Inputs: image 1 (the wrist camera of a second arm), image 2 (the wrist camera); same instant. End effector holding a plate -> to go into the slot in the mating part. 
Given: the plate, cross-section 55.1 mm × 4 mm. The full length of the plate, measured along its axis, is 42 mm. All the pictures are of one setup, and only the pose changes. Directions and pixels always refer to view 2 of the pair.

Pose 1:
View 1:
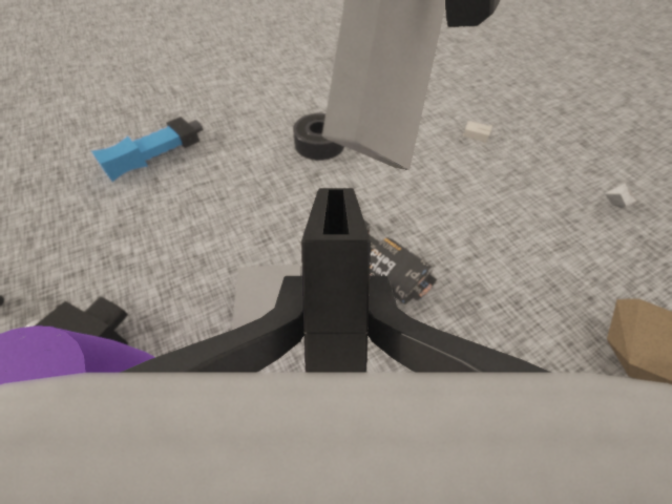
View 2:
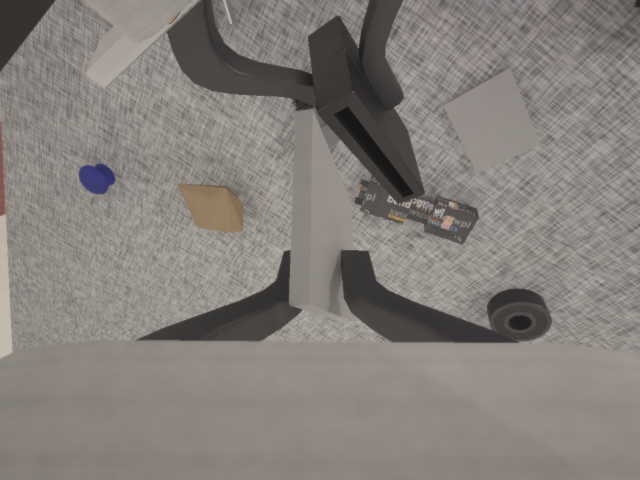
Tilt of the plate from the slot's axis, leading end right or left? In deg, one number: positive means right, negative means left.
8
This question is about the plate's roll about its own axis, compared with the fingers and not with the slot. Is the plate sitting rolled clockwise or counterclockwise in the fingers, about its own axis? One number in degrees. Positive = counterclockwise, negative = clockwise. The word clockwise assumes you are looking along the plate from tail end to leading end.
13
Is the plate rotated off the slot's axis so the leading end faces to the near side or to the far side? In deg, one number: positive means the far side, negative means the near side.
-9
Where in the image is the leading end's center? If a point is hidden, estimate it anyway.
(330, 169)

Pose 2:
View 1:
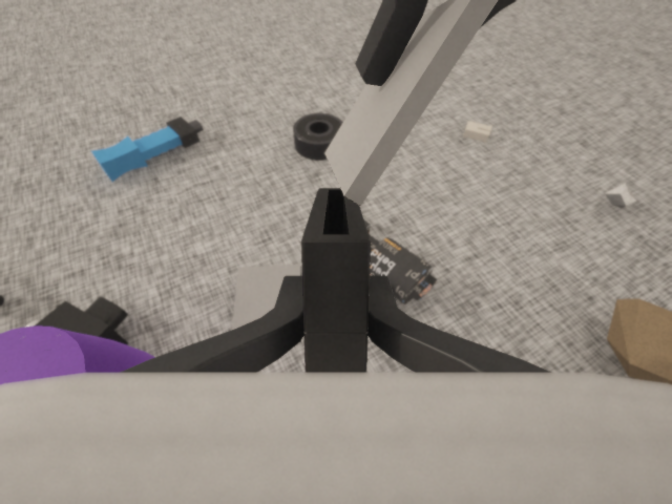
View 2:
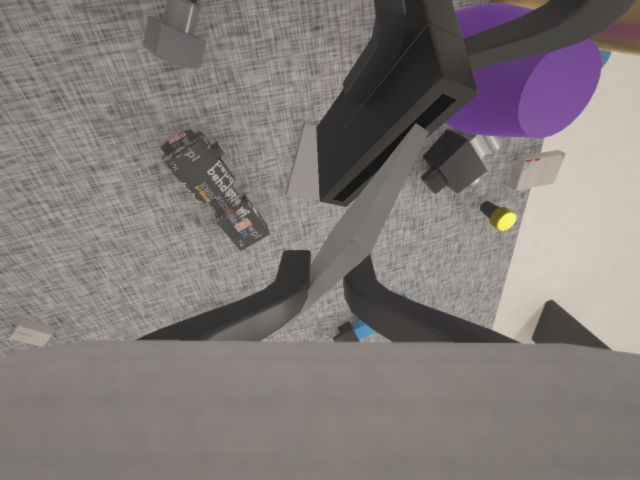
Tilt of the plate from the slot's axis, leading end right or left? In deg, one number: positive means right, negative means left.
23
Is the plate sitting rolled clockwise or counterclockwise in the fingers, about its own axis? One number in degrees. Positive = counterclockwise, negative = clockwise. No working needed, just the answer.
-24
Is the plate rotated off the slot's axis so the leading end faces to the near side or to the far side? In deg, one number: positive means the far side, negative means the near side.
23
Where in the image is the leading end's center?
(370, 190)

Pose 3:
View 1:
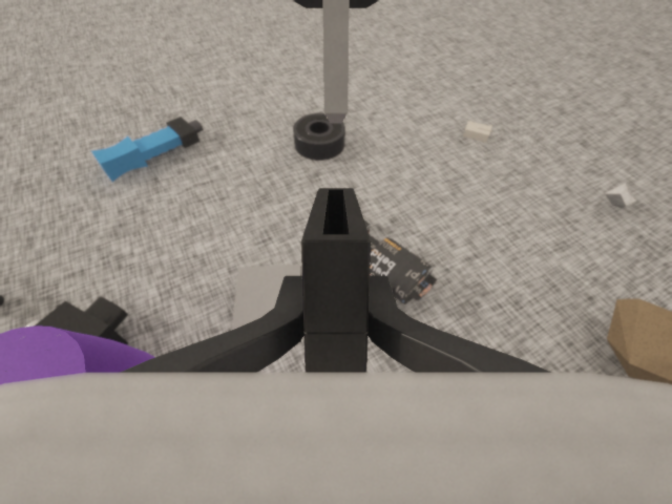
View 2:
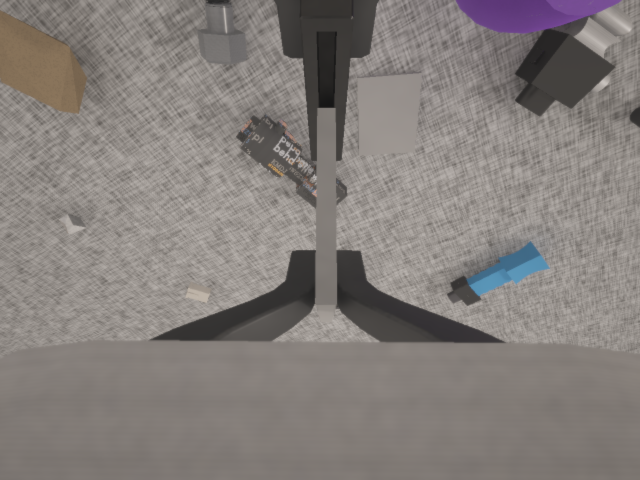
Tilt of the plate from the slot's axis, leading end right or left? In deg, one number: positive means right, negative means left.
0
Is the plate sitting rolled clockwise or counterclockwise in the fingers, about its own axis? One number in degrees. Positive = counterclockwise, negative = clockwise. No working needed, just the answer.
0
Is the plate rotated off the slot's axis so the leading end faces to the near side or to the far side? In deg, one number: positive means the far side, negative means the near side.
0
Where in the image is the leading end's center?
(326, 169)

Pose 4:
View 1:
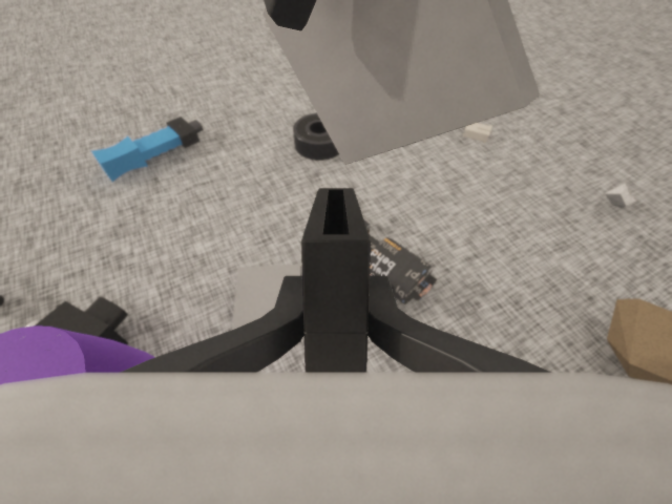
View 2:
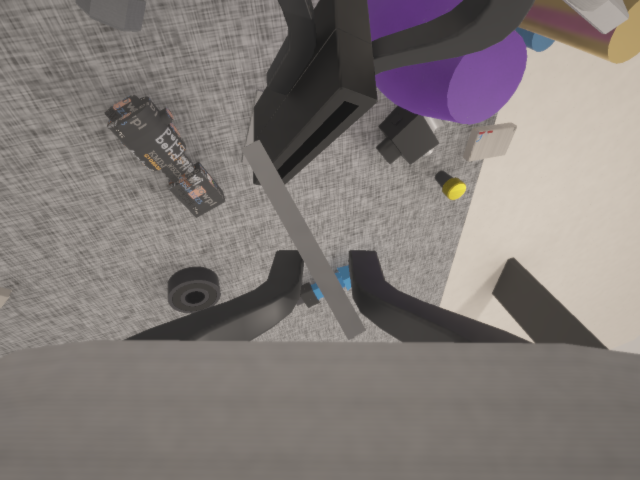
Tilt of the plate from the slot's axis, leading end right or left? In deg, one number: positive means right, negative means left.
-28
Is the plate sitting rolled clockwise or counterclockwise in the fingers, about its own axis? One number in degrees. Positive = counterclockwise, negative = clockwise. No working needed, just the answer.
-4
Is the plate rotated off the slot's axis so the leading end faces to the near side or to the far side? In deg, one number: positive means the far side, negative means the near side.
-11
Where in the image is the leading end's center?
(265, 175)
